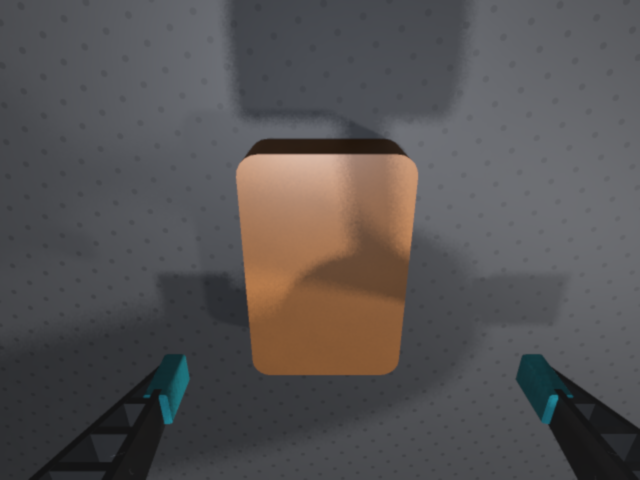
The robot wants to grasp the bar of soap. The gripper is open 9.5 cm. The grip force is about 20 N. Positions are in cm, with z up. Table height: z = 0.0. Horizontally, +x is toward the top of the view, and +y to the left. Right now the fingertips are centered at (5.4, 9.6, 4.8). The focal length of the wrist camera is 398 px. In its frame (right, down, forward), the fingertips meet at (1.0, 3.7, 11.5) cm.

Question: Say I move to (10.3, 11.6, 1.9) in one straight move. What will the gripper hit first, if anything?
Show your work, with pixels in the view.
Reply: Path of the gripper's tip: (353, 366) to (286, 174)
Height above the table: 4.8 cm to 1.9 cm
Nothing is in the way.
Answer: Nothing
